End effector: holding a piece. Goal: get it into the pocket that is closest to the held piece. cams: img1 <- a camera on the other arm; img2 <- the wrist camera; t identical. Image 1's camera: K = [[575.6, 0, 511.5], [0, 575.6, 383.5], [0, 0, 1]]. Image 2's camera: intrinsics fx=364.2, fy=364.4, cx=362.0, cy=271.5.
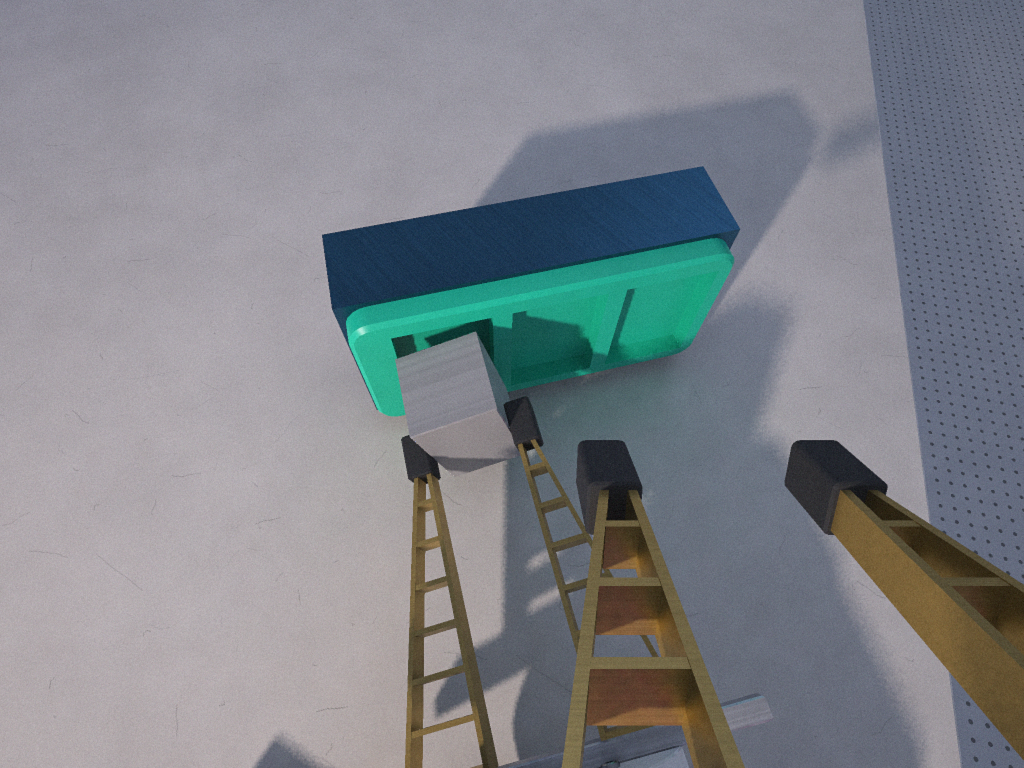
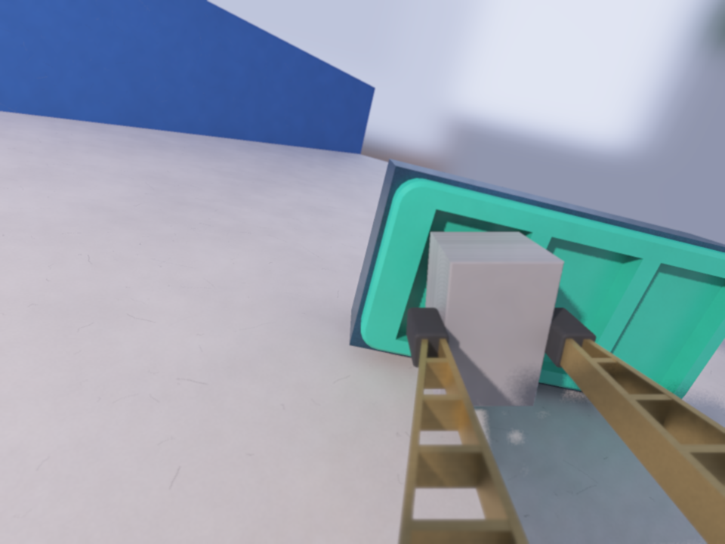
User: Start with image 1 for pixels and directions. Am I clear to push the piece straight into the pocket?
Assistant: No. Turn the piece 13.3° clockwise, as seen from its rear end. Then push it straight in.
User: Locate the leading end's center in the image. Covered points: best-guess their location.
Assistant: (455, 374)
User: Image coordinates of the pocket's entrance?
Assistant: (448, 366)
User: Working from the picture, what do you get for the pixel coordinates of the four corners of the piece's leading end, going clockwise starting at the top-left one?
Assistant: (394, 358), (475, 330), (506, 387), (439, 409)
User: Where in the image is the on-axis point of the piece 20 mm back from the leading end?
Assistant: (466, 420)
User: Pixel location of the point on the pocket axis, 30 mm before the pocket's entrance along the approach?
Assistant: (465, 436)
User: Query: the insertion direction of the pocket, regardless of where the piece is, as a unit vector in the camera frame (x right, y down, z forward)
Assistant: [-0.25, -0.85, 0.46]
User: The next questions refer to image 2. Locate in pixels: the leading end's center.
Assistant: (467, 294)
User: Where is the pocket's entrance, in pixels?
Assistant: (460, 289)
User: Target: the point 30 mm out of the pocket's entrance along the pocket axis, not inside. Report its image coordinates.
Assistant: (485, 330)
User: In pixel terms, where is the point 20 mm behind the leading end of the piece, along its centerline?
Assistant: (484, 321)
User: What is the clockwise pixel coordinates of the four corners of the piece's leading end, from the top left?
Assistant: (430, 231), (518, 231), (499, 350), (422, 350)
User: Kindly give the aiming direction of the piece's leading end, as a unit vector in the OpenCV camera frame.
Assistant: [0.00, -0.36, 0.93]
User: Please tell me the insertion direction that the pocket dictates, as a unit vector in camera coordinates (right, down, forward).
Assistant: [0.00, -0.36, 0.93]
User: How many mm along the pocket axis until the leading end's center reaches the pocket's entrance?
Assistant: 4 mm
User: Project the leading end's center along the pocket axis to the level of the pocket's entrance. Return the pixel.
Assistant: (464, 290)
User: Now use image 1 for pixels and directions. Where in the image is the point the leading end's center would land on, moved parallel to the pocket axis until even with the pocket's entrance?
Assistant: (453, 366)
